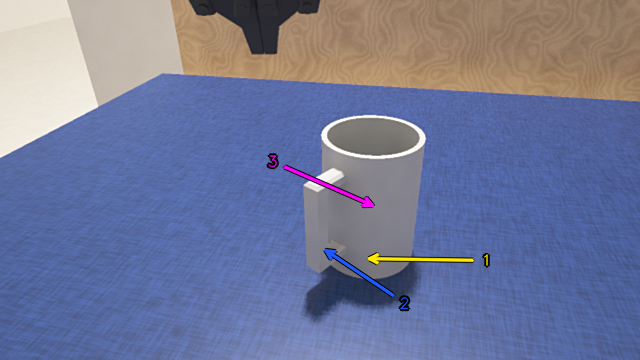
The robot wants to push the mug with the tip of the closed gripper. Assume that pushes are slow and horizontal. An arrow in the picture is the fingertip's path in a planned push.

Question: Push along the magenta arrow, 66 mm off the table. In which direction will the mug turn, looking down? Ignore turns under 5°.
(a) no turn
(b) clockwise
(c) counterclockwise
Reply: c
